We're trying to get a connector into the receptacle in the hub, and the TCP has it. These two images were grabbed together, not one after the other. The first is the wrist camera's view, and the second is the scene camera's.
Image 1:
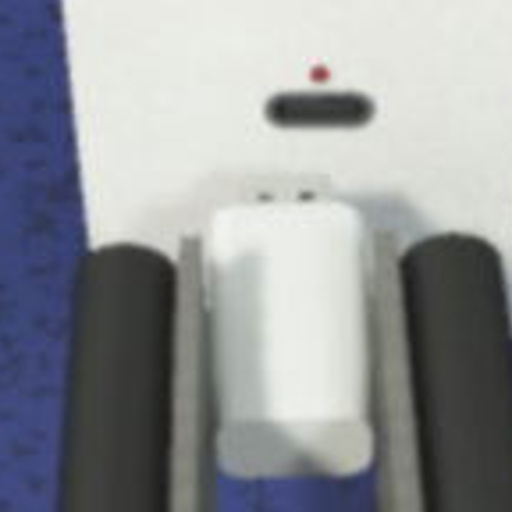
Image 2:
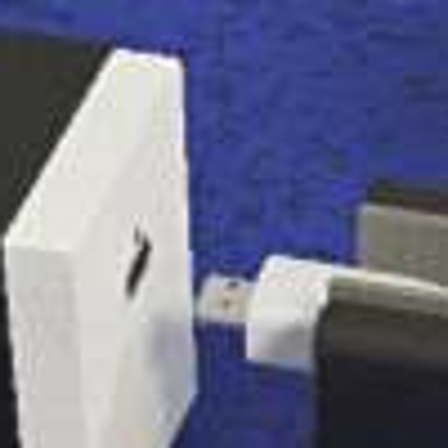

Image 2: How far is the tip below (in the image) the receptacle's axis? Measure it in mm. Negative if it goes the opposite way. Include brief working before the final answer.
Tip at (202, 299), receptacle at (138, 267)
Gap along the axis ≈ 9.0 mm
Pushed straight in, it lands at (131, 287)
Its miss has a component of 21.6 px toward the bottom of the picture
Scale that way ≈ 8.47 px/mm
Offset = 21.6 / 8.47 = 2.6 mm
=> 2.6
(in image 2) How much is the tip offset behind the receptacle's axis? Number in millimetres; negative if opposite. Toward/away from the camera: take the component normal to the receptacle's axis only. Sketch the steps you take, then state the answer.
Image 2: tip at (202, 299), receptacle at (138, 267)
Image 1: tip at (285, 181), receptacle at (319, 110)
Let g be the gap along the axis, d the offset away from image 2's camera, and s the offset downward in image 2
s ≈ 2.5 mm
In image 2 it looks 8.1 mm out along the axis: 0.96 g + 0.27 d = 8.1
In image 1 it looks -3.1 mm across the axis (right is positive): 0.82 d - 0.57 s = -3.1
Solving: g = 9.0 mm, d = -2.0 mm
=> -2.0
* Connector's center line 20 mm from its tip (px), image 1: (290, 347)
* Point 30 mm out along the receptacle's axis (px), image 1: (322, 344)
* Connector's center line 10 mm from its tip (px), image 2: (282, 312)
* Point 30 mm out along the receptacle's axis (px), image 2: (376, 304)
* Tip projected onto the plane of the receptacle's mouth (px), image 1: (286, 117)
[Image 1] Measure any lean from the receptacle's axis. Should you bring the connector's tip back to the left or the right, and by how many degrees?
The right, 2°
